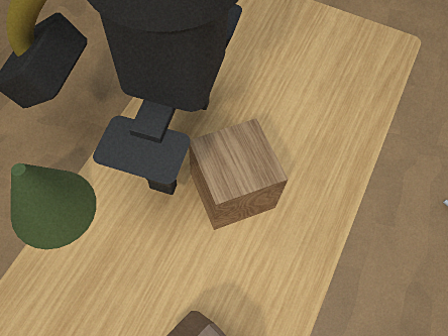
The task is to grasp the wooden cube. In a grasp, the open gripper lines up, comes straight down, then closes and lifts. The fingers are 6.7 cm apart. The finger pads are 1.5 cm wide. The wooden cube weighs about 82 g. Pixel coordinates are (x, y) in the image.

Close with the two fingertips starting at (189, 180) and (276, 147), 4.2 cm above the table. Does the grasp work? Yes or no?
Yes
